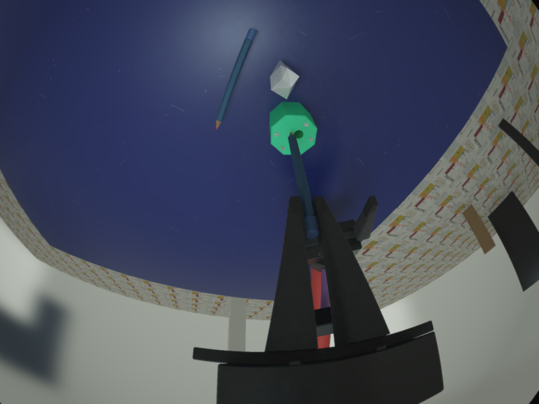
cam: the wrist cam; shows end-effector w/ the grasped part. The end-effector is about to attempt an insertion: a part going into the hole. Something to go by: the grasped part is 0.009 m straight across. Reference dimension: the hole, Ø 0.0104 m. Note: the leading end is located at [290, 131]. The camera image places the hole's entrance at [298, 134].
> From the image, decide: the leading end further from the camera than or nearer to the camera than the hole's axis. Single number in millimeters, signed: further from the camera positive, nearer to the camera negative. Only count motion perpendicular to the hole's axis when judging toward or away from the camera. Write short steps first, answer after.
Leading end at [290, 131], hole at [298, 134]
Gap along the axis ≈ 0.2 mm
Pushed straight in, it lands at [290, 131]
Its miss has a component of 4.5 px nearer to the camera
Scale that way ≈ 0.82 px/mm
Offset = 4.5 / 0.82 = 5.5 mm
Answer: -5.5
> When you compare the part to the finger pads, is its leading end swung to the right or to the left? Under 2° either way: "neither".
neither
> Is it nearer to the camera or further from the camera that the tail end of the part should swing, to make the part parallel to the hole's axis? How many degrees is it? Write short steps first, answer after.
If it were straight, the part would be seen about 28° from end-on
It's seen about 28° from end-on
Its tail end leans 28 - 28 = 0°
Answer: 0°
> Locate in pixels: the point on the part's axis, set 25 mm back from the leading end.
[293, 143]
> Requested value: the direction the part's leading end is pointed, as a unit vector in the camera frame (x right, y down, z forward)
[-0.01, -0.72, 0.70]
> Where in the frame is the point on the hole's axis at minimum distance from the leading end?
[298, 134]
